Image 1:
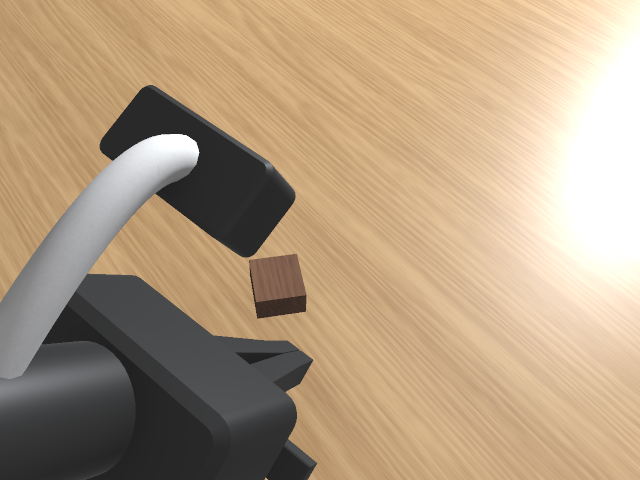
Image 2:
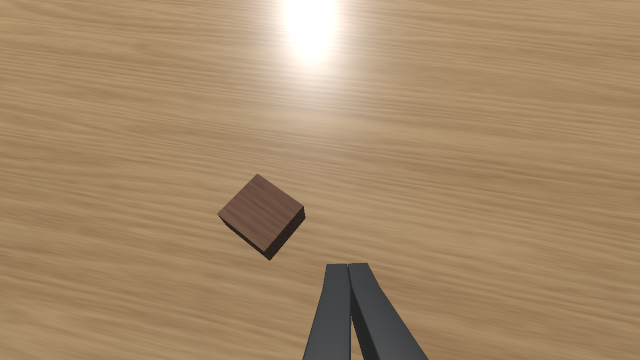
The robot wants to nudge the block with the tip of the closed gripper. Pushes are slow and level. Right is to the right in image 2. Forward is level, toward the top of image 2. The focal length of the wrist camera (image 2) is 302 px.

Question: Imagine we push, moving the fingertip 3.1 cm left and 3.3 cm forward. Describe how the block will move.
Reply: It slides, and turns counterclockwise by about 35° (seen from above).

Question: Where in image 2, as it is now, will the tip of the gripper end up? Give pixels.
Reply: [280, 209]

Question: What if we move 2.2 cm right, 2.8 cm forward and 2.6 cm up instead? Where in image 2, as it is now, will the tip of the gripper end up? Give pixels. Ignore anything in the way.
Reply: [402, 194]
